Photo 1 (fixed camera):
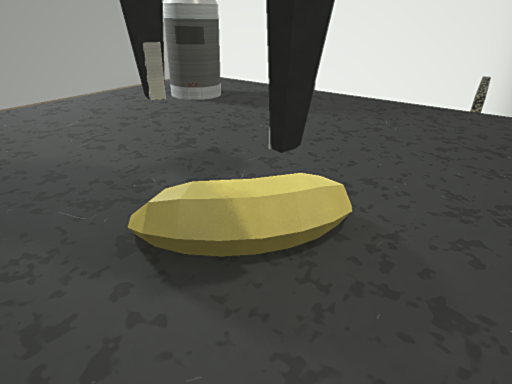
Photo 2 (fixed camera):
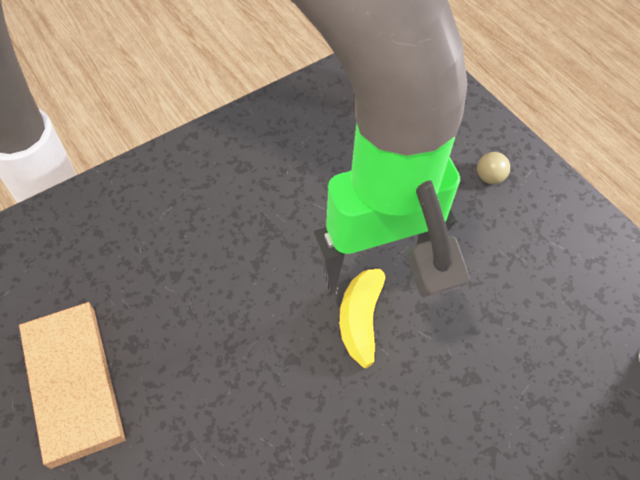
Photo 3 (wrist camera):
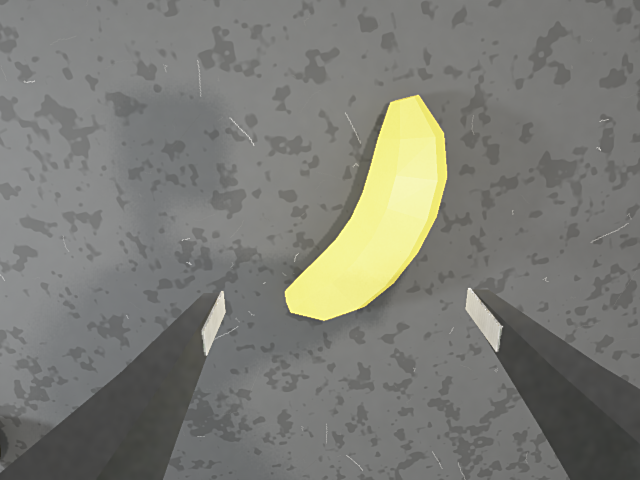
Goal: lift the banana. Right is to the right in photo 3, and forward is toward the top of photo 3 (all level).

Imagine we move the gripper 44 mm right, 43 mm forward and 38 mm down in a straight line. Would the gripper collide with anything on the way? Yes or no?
No
